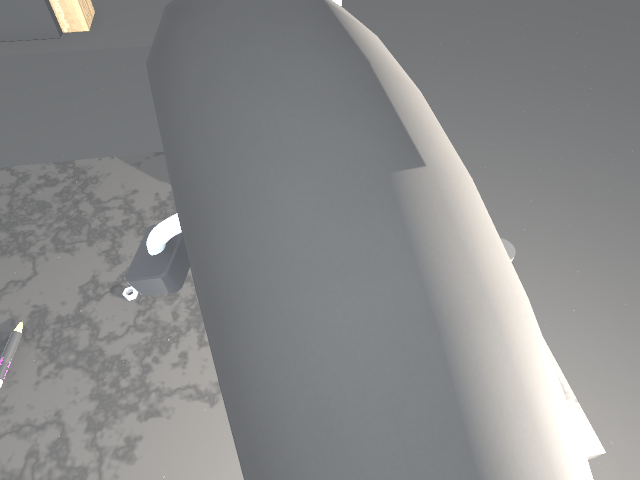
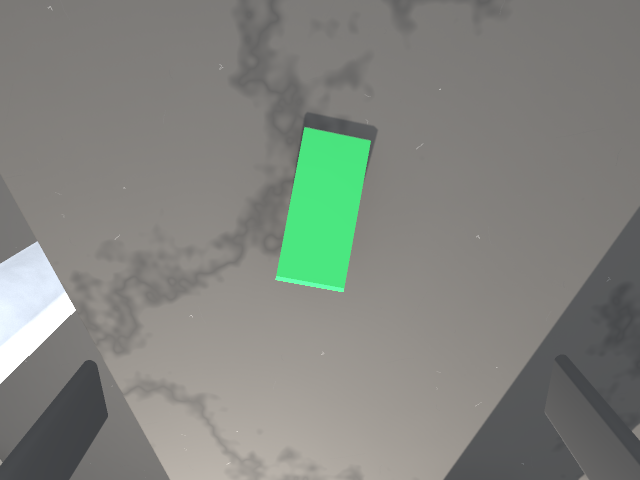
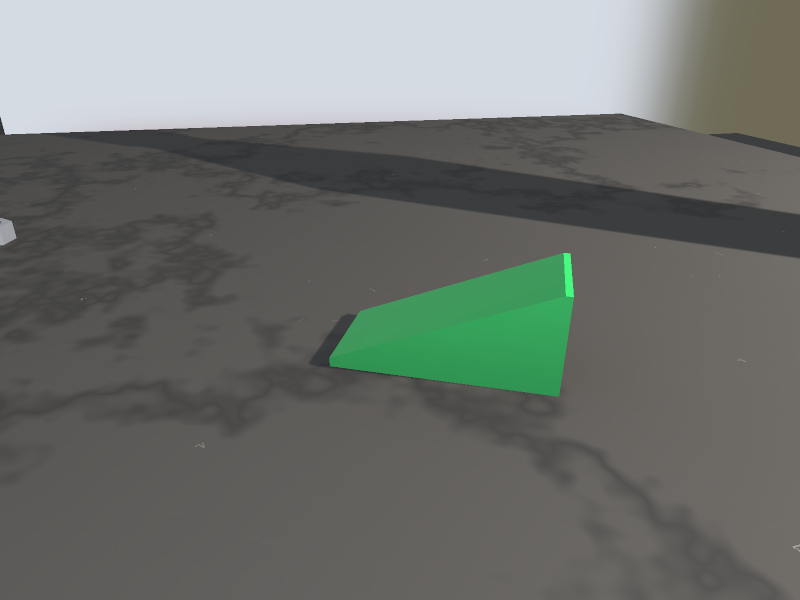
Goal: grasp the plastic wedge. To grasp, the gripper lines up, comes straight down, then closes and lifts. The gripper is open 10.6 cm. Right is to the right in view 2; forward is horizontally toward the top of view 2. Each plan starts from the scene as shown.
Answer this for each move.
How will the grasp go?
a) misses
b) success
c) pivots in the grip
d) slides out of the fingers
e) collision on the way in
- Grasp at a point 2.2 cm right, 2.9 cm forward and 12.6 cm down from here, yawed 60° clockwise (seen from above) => d
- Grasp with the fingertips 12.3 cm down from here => b
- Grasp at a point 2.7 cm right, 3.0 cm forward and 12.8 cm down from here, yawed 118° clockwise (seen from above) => e
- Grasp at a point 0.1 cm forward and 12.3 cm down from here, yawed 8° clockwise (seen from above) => b
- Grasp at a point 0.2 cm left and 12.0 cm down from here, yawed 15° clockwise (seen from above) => b
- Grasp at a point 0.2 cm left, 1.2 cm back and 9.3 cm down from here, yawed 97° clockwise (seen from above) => a
